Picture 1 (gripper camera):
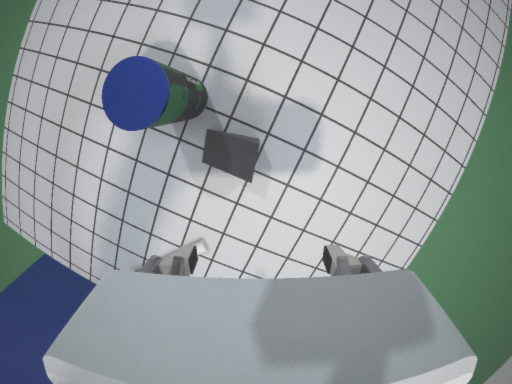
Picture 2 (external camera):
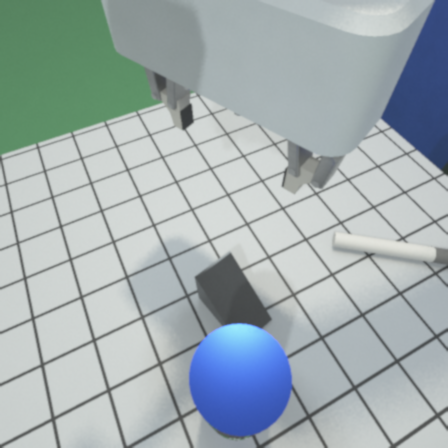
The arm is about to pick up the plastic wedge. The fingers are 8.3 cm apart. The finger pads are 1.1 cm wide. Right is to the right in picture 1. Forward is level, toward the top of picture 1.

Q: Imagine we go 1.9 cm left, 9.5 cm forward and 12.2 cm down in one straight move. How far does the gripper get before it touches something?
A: About 9.9 cm
